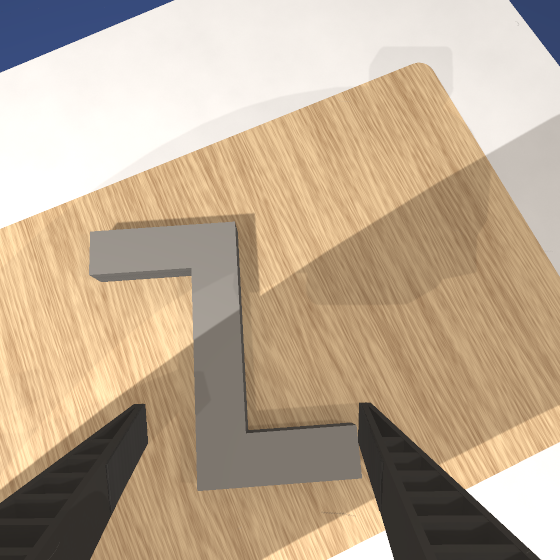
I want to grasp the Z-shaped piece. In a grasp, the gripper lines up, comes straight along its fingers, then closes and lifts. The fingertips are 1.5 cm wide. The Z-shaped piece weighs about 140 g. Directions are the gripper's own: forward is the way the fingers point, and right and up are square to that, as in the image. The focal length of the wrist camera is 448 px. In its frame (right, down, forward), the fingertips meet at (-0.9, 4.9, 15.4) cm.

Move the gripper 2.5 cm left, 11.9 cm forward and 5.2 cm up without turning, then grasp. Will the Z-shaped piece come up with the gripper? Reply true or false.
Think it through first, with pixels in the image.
Open fingertips: (157, 236) and (282, 235)
Their height above the table: 4.1 cm
Way in: clear.
Between the pads: nothing. They close 2.0 cm short of it.
Answer: false
